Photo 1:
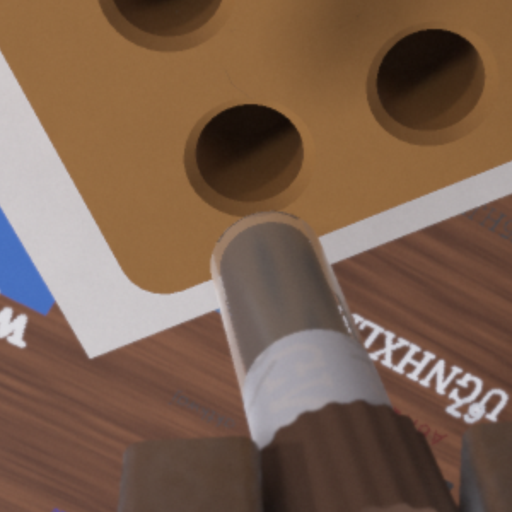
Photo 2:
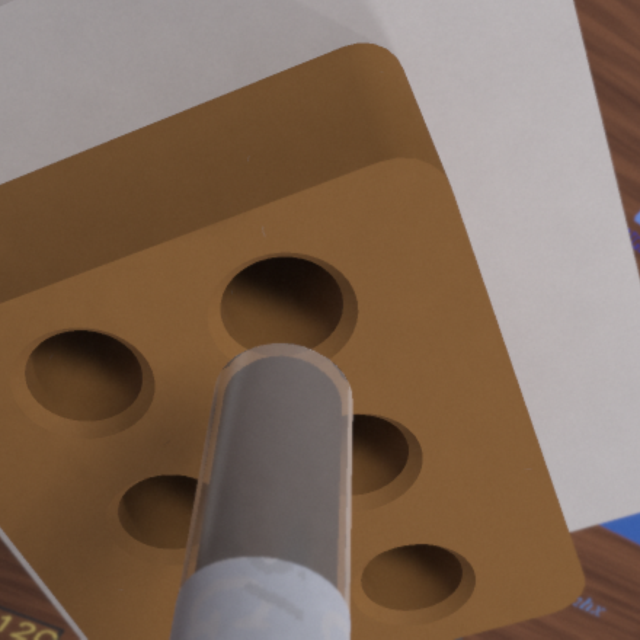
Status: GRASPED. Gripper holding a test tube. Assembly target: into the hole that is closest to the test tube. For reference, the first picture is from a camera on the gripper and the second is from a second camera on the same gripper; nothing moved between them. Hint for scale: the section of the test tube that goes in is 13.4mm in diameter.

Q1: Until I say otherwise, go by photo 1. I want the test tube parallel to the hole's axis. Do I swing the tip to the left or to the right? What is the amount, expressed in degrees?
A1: right, 8°
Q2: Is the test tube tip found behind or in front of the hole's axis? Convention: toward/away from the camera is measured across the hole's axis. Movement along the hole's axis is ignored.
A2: behind
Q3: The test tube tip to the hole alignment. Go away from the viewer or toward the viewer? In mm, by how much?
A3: toward, 4.4 mm
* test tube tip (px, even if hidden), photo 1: [265, 257]
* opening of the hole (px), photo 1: [250, 158]
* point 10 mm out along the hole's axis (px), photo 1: [251, 193]
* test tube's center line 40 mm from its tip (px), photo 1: [339, 472]
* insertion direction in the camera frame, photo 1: [-0.07, -0.41, 0.91]
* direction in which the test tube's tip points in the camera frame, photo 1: [-0.20, -0.40, 0.90]
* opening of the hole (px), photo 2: [282, 315]
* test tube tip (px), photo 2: [283, 392]
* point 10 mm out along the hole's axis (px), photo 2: [289, 371]
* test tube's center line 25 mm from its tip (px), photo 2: [263, 598]
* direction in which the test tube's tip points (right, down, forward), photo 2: [0.12, -0.57, 0.81]
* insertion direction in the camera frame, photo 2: [-0.01, -0.57, 0.82]
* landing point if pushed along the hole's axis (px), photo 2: [271, 284]
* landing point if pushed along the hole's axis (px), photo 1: [260, 188]
